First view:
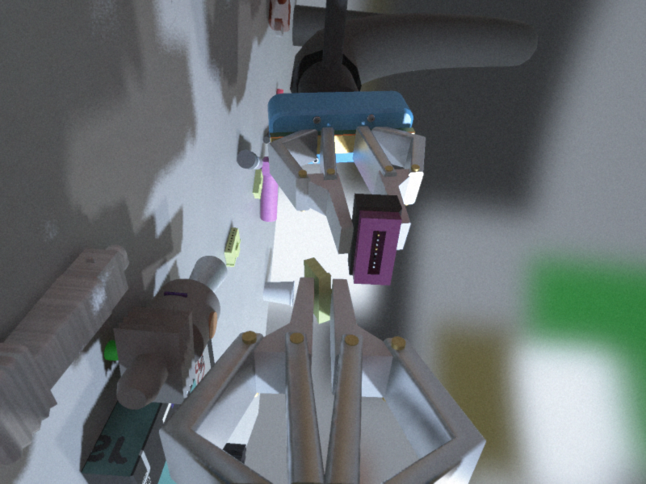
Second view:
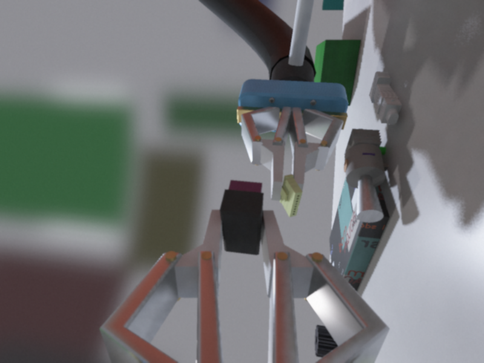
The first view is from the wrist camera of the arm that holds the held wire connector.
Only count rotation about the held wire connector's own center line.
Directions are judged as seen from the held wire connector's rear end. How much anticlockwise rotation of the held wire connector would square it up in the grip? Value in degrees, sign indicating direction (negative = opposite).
-3

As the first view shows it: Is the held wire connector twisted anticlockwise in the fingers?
yes

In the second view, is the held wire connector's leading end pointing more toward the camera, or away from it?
toward
